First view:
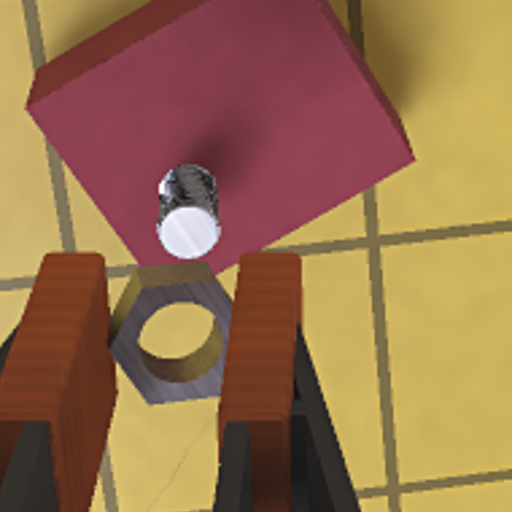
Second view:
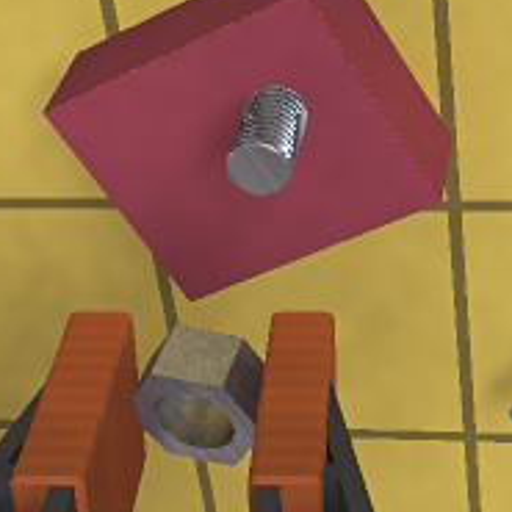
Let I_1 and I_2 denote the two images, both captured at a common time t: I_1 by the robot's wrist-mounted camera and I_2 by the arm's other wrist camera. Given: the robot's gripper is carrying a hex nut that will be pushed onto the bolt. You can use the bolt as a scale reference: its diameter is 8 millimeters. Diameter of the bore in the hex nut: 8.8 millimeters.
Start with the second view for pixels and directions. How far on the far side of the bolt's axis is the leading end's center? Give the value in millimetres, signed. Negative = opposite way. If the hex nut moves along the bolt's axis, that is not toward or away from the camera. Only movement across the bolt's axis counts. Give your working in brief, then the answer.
The second view: leading end at (216, 370), bolt at (258, 170)
The first view: leading end at (173, 320), bolt at (188, 232)
Let g be the gap along the axis, d the offset away from the second view's camera, and s the offset to the right in the second view
s ≈ 2.7 mm
In the second view it looks 21.1 mm out along the axis: 0.6 g + 0.8 d - 0.01 s = 21.1
In the first view it looks 9.3 mm out along the axis: 0.43 g - 0.87 d - 0.23 s = 9.3
Solving: g = 30.4 mm, d = 3.6 mm
Answer: 3.6

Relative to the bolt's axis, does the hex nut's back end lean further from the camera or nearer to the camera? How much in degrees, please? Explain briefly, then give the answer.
If it were straight, the hex nut would be seen about 44° from end-on
It's seen about 55° from end-on
Its back end leans 55 - 44 = 11° further from the camera, so its leading end points nearer to the camera
Answer: Further, 11 deg
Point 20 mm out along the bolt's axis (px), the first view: (188, 308)
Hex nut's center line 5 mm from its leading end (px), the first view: (179, 336)
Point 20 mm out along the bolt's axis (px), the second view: (222, 274)
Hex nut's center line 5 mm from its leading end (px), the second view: (199, 407)
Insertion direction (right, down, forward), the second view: [0.11, -0.55, 0.83]
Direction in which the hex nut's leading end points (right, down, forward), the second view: [0.25, -0.65, 0.72]
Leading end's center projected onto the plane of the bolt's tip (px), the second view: (271, 200)
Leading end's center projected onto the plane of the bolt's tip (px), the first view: (176, 202)
